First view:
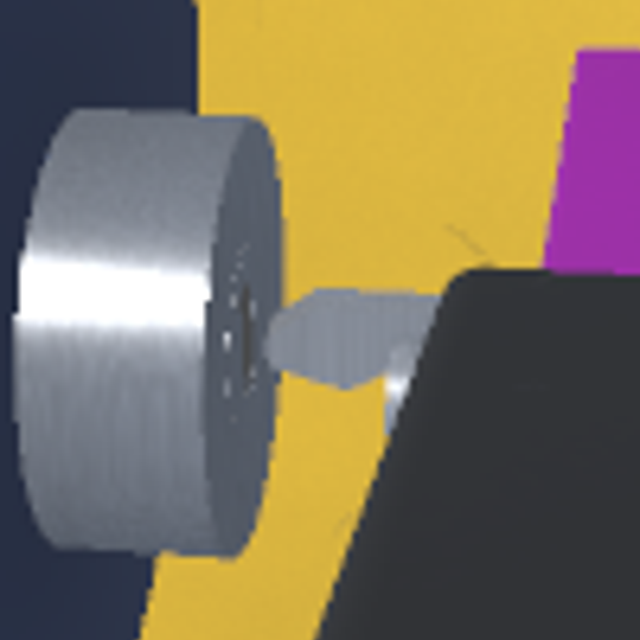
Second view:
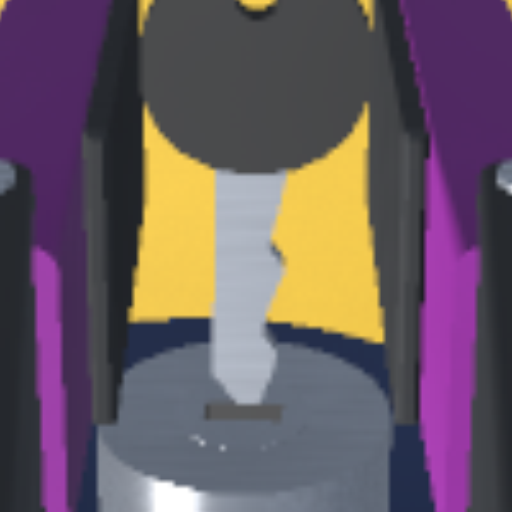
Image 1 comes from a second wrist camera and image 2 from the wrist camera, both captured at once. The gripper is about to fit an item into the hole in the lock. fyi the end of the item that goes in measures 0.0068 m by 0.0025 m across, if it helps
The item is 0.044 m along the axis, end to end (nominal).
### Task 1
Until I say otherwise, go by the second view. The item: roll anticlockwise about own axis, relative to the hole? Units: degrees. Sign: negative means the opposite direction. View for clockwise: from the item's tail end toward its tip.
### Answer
4

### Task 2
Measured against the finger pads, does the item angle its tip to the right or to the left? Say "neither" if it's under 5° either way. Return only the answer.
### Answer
neither

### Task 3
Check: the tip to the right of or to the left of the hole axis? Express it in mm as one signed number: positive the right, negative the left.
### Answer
0.4

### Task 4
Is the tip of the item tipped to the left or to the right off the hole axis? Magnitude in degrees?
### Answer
1° left

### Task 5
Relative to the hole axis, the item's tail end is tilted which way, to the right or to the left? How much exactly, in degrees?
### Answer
1° right

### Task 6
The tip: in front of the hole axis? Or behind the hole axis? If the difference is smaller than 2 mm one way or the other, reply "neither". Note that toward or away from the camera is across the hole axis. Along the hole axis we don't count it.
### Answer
neither
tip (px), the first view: [269, 340]
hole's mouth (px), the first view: [247, 338]
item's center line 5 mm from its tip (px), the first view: [347, 345]
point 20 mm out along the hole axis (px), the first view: [563, 355]
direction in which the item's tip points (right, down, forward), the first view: [-1.00, -0.05, -0.06]
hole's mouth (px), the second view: [243, 411]
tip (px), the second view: [248, 396]
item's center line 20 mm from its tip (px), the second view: [252, 202]
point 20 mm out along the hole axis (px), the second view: [243, 220]
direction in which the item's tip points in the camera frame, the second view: [-0.02, 0.95, 0.32]
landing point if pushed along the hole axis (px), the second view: [248, 409]
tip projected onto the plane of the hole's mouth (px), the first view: [249, 339]
